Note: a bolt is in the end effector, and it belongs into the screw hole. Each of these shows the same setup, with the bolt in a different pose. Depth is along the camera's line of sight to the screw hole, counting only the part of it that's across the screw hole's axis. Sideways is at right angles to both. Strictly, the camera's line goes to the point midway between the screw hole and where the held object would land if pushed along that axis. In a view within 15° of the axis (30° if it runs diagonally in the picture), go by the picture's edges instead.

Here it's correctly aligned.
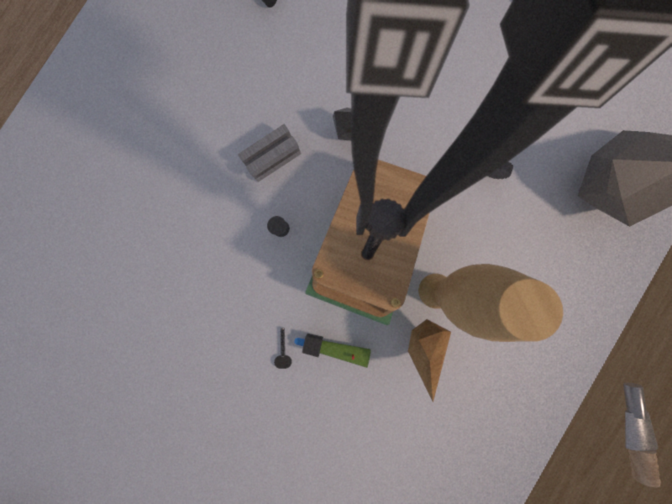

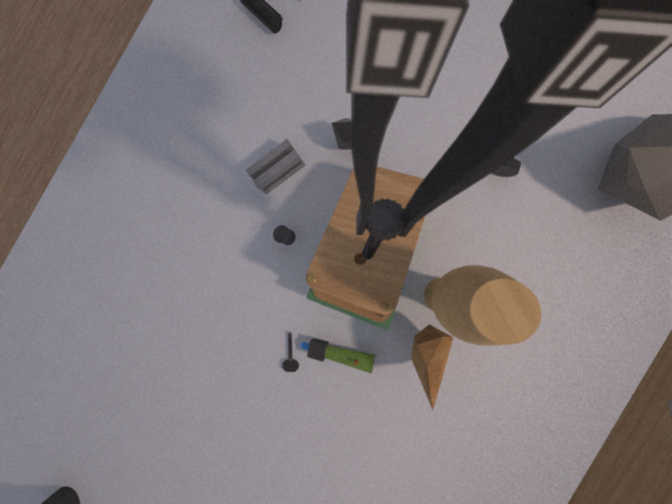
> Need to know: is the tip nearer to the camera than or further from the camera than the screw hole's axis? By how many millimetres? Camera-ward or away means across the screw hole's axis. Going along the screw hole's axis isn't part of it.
further, 2.3 mm

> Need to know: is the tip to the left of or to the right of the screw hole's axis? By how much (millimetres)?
right, 4.4 mm

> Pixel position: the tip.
[367, 253]

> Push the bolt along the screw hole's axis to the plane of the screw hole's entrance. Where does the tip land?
[367, 255]

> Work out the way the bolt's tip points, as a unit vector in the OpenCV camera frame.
[-0.05, 0.34, 0.94]

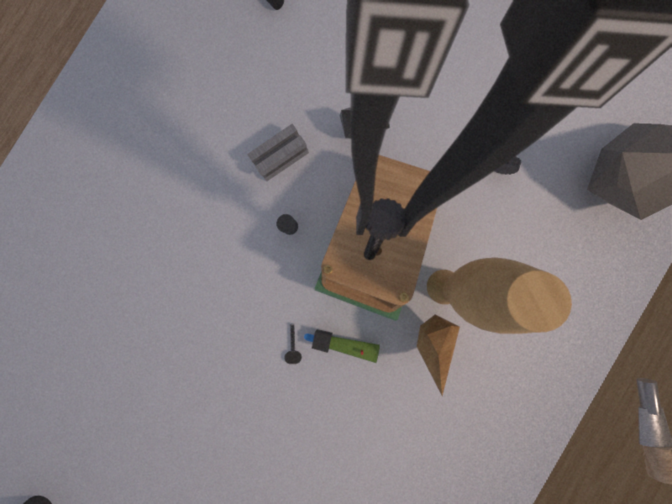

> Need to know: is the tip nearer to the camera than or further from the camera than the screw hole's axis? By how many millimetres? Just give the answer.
nearer, 5.7 mm

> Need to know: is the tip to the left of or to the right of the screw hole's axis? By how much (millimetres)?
left, 2.3 mm

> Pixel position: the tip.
[369, 254]

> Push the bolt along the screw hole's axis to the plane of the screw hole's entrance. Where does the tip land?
[369, 255]

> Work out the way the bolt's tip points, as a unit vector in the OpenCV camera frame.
[-0.03, 0.35, 0.94]

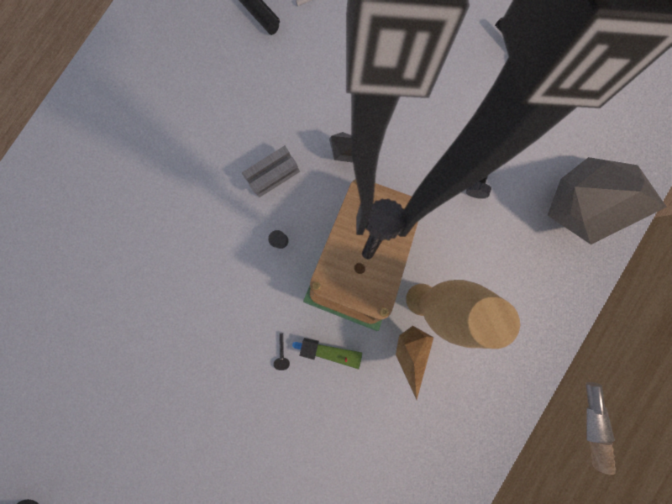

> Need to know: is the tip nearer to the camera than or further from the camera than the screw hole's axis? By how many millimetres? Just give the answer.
further, 2.5 mm

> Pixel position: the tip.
[367, 253]

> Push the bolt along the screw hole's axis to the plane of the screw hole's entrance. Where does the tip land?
[361, 265]

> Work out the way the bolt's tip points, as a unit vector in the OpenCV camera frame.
[-0.05, 0.34, 0.94]

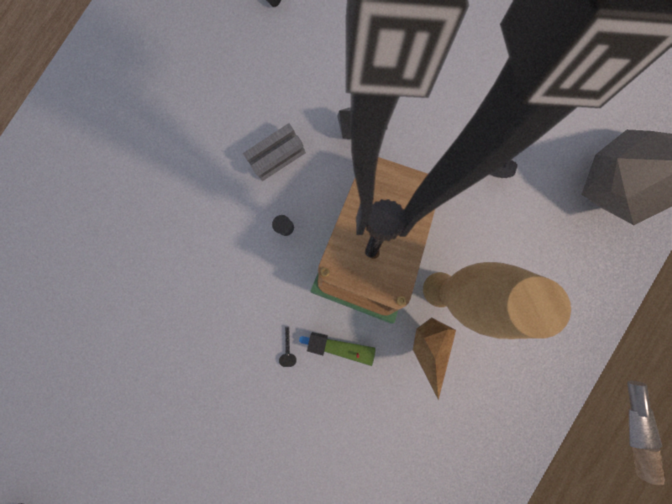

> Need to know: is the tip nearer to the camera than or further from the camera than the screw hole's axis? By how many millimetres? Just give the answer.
nearer, 0.9 mm

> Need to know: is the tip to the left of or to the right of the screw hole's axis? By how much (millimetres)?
left, 1.5 mm

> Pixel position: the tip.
[370, 252]

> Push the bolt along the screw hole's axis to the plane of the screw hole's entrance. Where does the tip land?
[370, 252]

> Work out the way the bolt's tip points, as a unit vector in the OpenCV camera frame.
[-0.01, 0.31, 0.95]

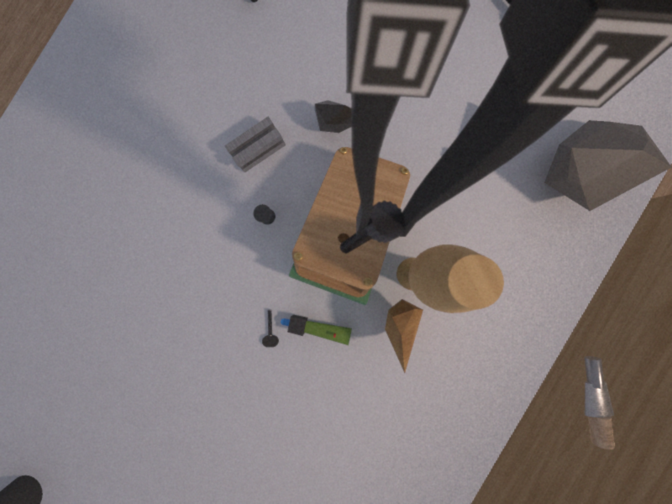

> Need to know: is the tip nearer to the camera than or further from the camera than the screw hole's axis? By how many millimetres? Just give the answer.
nearer, 11.5 mm

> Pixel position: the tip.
[345, 247]

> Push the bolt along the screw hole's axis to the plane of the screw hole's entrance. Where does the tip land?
[343, 253]

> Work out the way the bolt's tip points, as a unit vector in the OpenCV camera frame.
[-0.34, 0.24, 0.91]

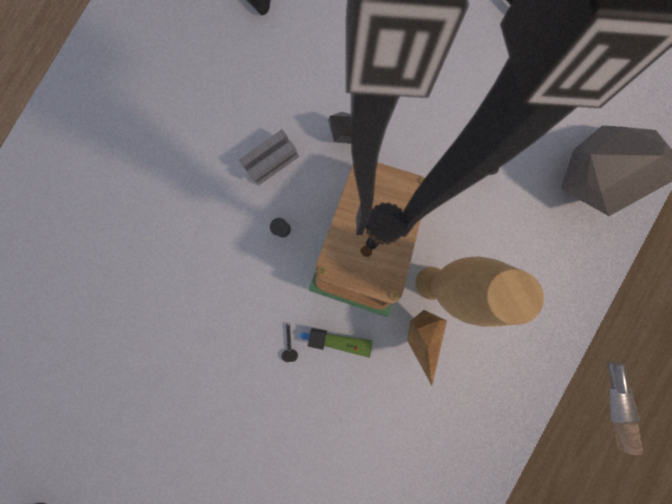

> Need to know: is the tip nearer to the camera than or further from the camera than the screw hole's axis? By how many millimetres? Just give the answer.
further, 1.4 mm

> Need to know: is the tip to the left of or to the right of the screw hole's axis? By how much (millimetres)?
right, 0.8 mm

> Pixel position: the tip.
[371, 243]

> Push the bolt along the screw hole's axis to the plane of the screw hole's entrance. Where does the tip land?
[368, 249]

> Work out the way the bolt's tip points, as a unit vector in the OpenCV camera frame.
[0.01, 0.16, 0.99]
